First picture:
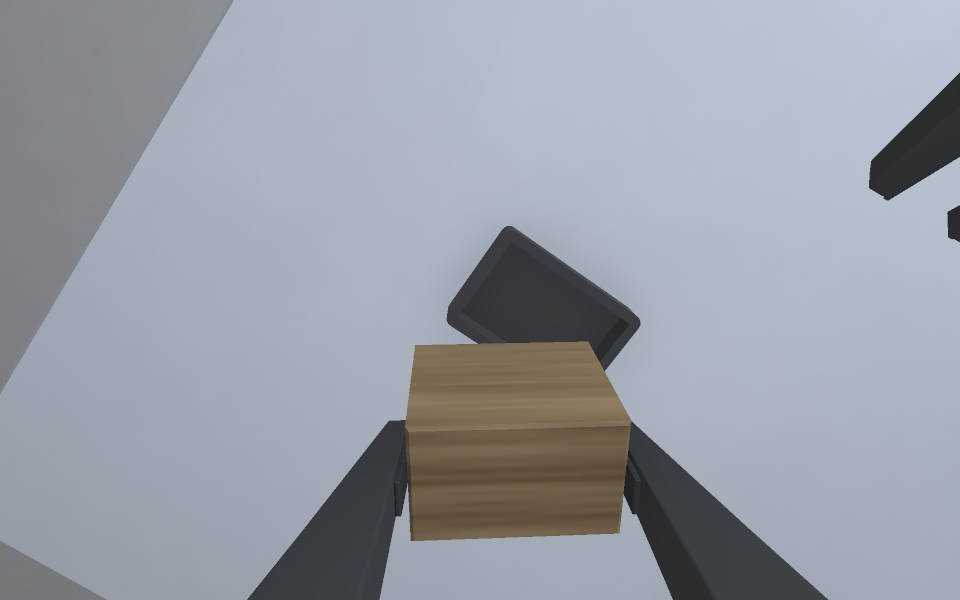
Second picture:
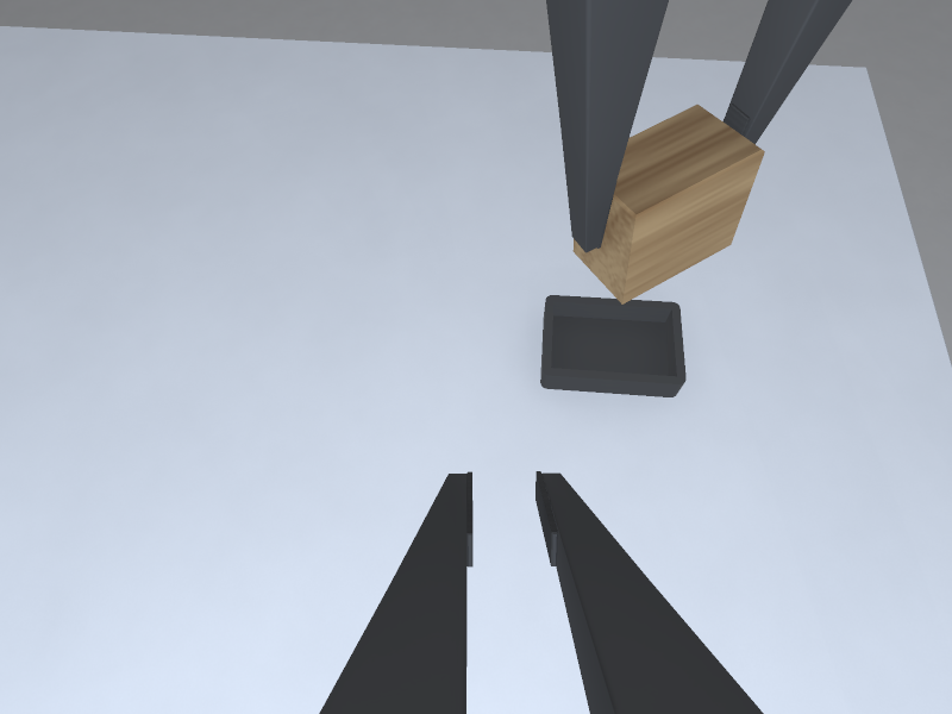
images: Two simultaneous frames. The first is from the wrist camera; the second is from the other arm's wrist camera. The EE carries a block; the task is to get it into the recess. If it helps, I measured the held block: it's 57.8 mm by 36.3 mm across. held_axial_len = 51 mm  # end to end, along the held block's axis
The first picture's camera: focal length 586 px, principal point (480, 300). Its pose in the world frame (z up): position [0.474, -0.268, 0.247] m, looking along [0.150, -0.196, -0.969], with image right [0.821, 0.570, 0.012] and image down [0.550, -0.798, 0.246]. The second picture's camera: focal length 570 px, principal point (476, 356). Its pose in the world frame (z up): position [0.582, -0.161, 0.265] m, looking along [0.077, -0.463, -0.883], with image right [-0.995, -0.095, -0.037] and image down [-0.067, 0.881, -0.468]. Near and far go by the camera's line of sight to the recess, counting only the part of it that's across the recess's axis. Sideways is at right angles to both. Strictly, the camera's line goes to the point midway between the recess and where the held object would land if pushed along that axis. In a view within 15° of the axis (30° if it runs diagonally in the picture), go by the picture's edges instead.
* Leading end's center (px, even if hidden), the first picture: (501, 390)
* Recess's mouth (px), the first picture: (543, 321)
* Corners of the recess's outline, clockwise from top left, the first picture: (511, 241), (629, 323), (573, 395), (457, 318)
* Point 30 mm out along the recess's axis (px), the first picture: (553, 344)
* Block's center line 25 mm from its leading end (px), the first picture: (508, 430)
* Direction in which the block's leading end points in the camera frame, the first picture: [-0.05, -0.35, 0.94]
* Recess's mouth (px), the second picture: (612, 337)
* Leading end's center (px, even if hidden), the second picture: (650, 249)
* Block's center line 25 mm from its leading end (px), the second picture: (658, 208)
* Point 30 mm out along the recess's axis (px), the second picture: (624, 304)
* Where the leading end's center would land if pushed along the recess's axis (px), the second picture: (630, 303)
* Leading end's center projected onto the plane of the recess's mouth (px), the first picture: (496, 348)
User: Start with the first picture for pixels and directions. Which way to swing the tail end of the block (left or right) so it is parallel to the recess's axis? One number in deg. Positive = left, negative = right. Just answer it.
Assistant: 1
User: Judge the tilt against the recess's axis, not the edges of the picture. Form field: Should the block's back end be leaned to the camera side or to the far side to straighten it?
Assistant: The back end should be leaned 6° to the camera side.
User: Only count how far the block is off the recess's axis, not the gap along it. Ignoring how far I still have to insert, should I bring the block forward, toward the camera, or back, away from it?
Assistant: I should bring it forward.
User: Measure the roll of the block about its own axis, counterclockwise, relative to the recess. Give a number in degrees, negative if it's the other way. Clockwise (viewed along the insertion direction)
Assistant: 35
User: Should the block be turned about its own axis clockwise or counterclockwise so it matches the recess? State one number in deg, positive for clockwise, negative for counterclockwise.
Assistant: 35
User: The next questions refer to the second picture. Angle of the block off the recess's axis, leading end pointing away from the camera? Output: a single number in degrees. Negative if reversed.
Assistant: -2
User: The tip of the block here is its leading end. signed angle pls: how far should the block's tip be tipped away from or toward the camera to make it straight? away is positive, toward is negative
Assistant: +2°
